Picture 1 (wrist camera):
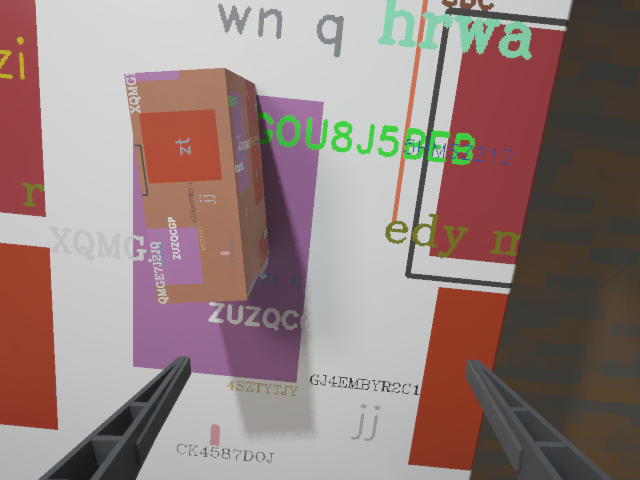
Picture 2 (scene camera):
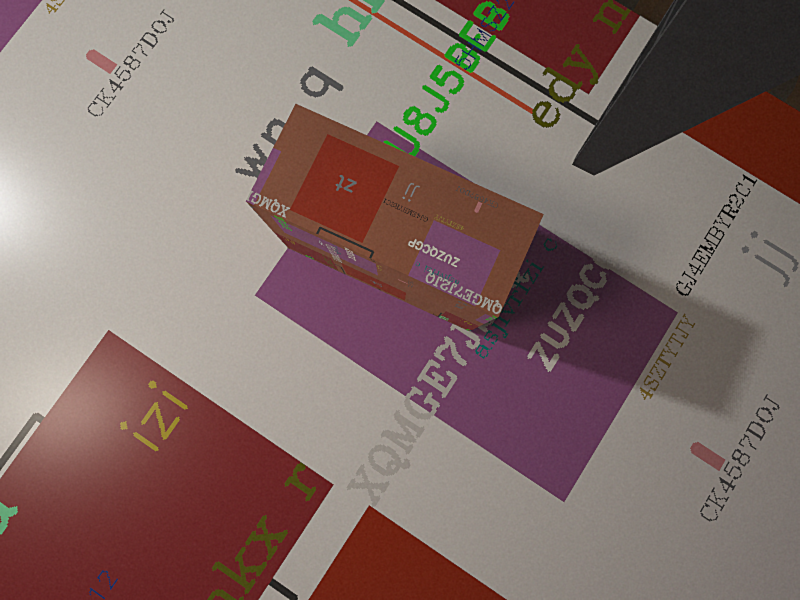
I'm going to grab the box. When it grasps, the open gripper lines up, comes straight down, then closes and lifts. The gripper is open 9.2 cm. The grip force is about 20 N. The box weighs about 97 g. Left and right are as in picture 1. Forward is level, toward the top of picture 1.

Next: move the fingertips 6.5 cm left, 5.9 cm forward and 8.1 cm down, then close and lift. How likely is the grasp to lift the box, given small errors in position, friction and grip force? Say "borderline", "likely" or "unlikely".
likely

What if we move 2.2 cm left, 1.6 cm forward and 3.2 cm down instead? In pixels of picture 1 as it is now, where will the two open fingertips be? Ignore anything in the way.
(156, 286) and (389, 288)

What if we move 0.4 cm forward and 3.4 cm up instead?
(153, 417) and (503, 422)

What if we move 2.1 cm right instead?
(253, 366) and (529, 369)

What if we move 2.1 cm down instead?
(207, 337) and (449, 339)

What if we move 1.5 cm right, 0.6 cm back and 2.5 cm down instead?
(248, 346) and (485, 348)

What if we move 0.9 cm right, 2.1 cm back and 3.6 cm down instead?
(240, 366) and (459, 369)

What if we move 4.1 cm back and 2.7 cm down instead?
(217, 421) and (439, 424)

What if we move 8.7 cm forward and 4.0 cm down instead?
(205, 101) and (453, 101)
